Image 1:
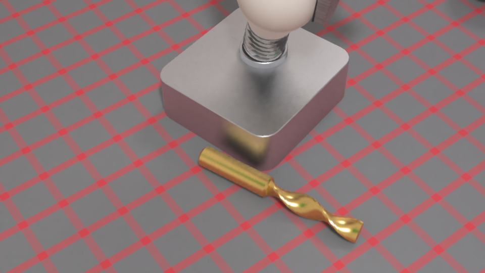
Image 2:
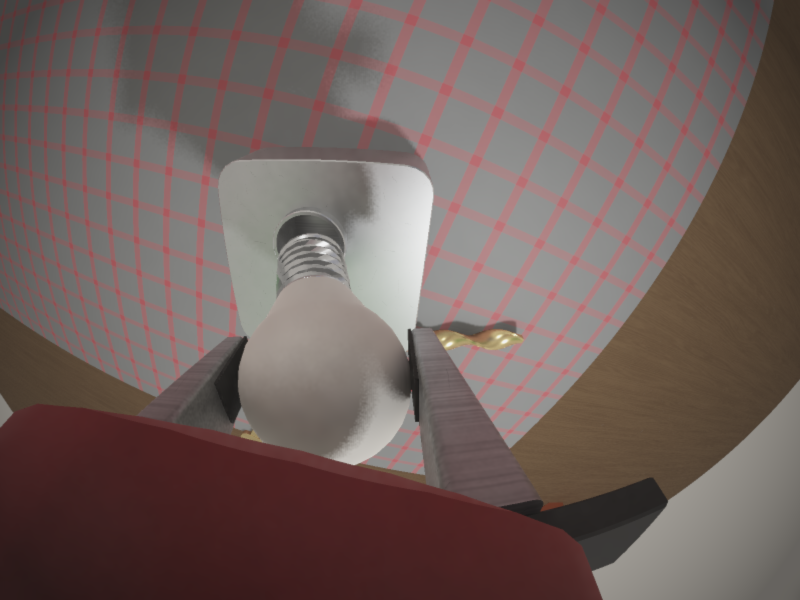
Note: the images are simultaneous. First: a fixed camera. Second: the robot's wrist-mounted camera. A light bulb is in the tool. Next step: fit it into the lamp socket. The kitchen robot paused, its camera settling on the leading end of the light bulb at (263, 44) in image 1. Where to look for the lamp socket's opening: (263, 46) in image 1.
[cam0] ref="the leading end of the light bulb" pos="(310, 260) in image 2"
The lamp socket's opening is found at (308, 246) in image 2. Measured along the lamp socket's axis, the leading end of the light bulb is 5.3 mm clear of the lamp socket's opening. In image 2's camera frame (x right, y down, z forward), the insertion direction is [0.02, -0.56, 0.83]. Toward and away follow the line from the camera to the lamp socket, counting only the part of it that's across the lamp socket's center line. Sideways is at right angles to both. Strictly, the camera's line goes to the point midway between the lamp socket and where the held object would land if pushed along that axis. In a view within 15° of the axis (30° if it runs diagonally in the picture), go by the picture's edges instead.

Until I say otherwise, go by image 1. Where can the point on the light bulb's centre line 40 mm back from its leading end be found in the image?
(274, 5)
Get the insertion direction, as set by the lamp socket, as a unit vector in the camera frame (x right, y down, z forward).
[0.01, 0.66, 0.75]
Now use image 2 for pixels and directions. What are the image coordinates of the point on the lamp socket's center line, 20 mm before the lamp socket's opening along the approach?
(293, 271)
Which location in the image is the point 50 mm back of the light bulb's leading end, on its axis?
(322, 368)
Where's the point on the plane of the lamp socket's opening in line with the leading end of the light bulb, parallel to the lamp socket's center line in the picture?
(313, 254)
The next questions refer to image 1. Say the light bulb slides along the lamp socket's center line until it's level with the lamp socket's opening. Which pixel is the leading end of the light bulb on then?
(263, 50)
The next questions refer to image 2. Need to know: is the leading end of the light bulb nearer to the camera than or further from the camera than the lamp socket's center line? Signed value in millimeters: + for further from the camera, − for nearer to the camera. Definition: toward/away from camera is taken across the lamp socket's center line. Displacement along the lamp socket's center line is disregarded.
1.6
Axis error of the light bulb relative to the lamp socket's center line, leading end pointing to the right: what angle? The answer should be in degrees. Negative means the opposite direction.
-19
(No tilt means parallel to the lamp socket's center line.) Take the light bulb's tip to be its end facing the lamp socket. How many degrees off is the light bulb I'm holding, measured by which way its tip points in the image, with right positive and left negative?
-19°
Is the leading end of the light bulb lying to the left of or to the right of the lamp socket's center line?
Right
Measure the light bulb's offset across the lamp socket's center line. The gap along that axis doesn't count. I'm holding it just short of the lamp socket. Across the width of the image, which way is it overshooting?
To the right.
